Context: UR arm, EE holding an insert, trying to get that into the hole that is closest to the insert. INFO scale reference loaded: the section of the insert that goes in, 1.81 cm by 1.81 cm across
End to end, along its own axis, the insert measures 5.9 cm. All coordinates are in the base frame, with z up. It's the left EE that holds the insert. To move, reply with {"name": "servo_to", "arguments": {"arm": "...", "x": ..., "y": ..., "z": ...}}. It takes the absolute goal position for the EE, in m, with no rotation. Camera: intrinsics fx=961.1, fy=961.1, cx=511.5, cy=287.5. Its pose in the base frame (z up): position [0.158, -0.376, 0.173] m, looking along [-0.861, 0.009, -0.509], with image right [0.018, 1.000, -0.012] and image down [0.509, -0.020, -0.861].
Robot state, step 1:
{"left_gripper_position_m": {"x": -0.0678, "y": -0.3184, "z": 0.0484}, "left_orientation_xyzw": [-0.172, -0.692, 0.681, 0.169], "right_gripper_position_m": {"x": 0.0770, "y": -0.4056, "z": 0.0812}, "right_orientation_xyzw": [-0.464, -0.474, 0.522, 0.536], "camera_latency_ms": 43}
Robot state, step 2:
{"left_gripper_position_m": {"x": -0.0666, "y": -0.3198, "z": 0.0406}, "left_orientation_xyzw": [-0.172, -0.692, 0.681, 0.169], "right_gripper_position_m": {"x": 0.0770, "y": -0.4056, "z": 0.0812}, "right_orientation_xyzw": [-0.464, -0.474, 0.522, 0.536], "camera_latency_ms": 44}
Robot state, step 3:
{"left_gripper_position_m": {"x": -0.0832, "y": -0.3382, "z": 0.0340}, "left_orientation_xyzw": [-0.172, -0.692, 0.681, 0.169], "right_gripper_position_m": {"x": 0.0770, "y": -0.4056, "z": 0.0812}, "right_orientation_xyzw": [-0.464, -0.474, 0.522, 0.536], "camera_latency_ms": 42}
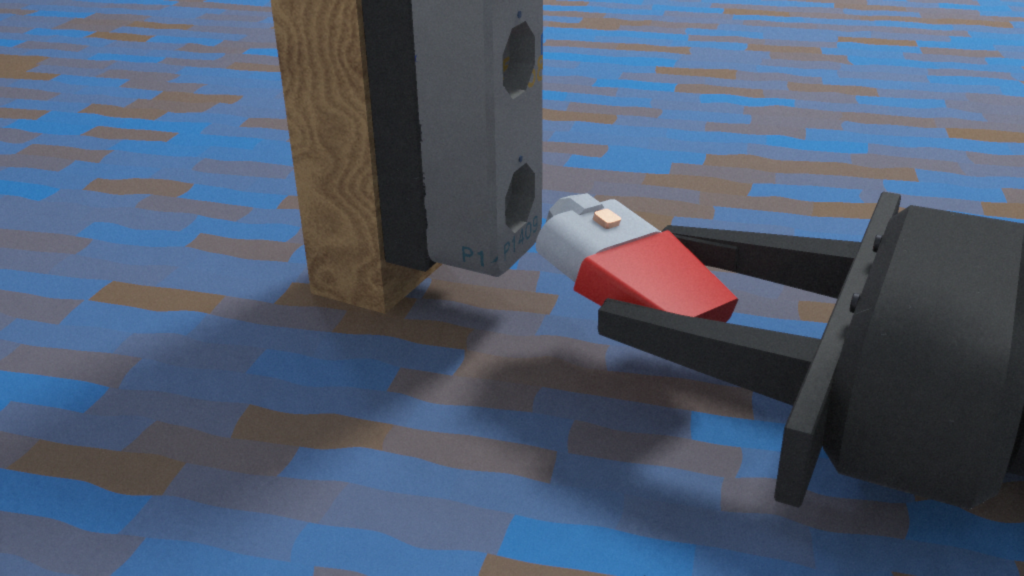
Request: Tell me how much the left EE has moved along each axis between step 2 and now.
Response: {"x": -0.0166, "y": -0.0184, "z": -0.0066}

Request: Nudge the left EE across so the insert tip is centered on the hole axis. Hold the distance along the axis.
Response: {"name": "servo_to", "arguments": {"arm": "left", "x": -0.0811, "y": -0.3393, "z": 0.0375}}

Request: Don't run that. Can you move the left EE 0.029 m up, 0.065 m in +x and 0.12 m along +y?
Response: {"name": "servo_to", "arguments": {"arm": "left", "x": -0.0182, "y": -0.2182, "z": 0.0630}}
